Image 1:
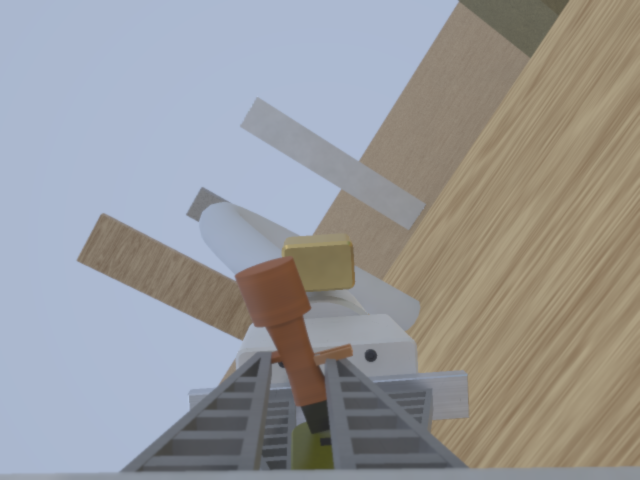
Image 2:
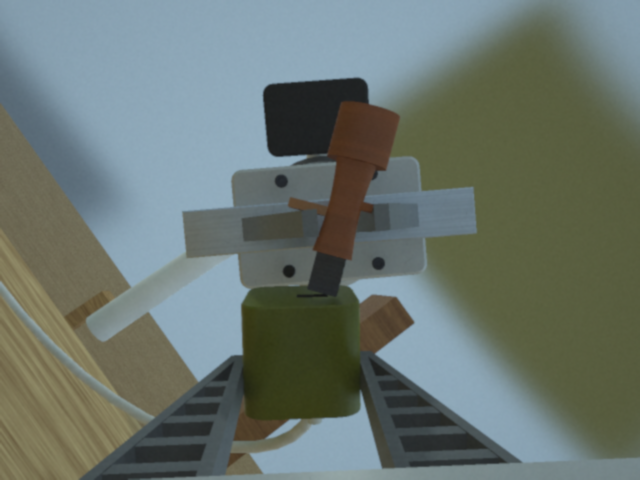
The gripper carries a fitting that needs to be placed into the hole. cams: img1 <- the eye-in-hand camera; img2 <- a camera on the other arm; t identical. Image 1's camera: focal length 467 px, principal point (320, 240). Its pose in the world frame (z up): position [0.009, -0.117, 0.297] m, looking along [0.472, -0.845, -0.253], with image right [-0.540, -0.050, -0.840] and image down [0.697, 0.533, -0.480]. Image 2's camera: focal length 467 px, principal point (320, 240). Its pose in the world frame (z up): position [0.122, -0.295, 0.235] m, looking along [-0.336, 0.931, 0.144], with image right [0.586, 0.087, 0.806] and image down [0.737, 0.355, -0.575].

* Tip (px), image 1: (325, 427)
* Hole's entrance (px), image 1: (335, 440)
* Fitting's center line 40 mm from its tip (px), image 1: (269, 282)
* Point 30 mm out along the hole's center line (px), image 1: (329, 319)
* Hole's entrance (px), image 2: (312, 295)
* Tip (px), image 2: (322, 293)
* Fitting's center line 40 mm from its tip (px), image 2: (365, 127)
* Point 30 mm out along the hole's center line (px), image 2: (309, 169)
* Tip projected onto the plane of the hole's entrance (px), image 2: (322, 299)
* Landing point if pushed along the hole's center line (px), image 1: (325, 432)
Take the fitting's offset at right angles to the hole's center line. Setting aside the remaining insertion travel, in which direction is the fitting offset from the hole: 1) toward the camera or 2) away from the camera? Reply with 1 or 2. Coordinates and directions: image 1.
2
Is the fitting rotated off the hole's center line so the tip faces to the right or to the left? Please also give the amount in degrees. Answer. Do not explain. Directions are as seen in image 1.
Right, 16°
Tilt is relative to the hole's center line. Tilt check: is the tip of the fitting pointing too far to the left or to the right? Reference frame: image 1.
right
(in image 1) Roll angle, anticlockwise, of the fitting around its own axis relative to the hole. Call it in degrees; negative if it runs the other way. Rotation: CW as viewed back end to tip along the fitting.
-9
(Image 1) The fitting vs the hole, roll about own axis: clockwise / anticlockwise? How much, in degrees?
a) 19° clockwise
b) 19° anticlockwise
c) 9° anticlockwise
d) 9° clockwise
d
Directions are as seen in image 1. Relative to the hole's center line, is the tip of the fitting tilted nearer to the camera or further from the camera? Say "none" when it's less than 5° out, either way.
Further
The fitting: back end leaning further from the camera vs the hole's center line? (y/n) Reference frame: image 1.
No
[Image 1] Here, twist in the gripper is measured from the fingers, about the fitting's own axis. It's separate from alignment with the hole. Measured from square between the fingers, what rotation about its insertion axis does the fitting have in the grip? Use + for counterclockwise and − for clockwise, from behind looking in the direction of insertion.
-7°
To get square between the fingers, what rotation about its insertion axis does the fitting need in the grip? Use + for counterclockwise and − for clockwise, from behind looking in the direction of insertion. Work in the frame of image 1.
7°
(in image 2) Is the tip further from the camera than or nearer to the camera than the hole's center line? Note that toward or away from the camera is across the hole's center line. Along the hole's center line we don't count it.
Nearer
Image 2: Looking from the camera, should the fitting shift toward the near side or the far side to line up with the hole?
Far side
